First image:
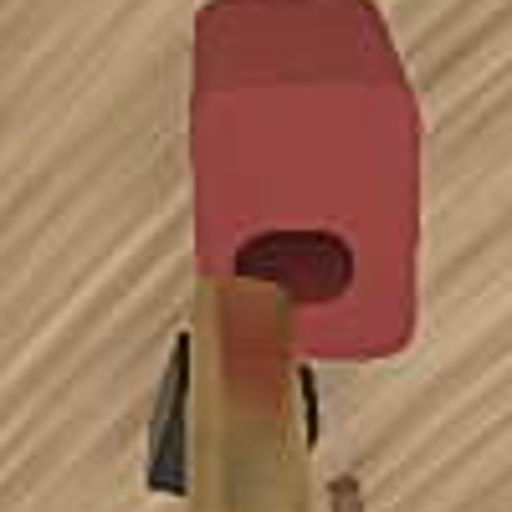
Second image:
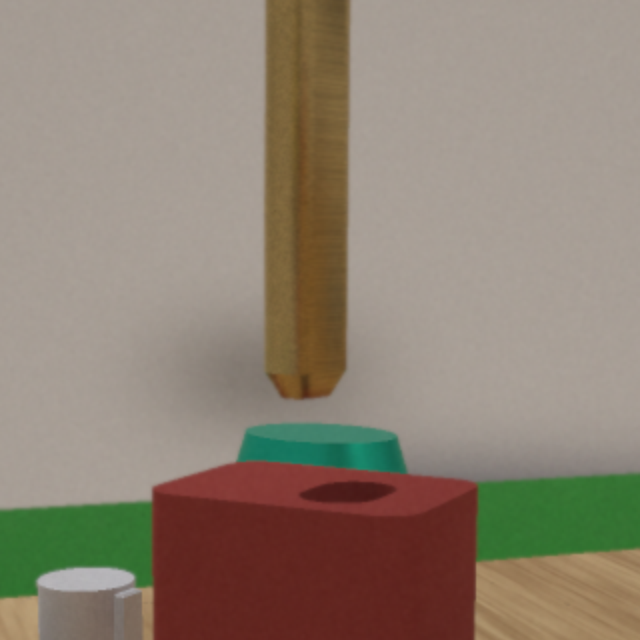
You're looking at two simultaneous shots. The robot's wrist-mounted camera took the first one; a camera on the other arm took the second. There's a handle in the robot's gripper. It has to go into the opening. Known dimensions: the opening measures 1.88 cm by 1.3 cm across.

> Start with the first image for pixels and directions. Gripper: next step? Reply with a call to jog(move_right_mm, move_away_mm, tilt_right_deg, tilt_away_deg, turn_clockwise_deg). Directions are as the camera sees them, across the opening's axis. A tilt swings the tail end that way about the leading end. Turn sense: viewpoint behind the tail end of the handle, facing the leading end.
jog(8.0, 3.8, 0, 0, -13)
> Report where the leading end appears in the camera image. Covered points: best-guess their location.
[241, 293]
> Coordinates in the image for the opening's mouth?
[293, 268]
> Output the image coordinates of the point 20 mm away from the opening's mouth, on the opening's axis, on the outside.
[300, 325]
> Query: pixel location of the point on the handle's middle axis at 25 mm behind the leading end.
[244, 374]
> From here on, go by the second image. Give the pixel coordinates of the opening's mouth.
[348, 492]
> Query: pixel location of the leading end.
[305, 396]
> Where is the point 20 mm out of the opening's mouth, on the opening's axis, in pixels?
[349, 365]
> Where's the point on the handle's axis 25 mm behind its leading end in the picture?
[306, 229]
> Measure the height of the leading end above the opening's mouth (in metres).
0.0158
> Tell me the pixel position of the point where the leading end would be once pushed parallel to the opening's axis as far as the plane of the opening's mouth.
[305, 498]
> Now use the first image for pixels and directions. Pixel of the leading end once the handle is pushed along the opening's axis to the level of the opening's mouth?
[239, 250]
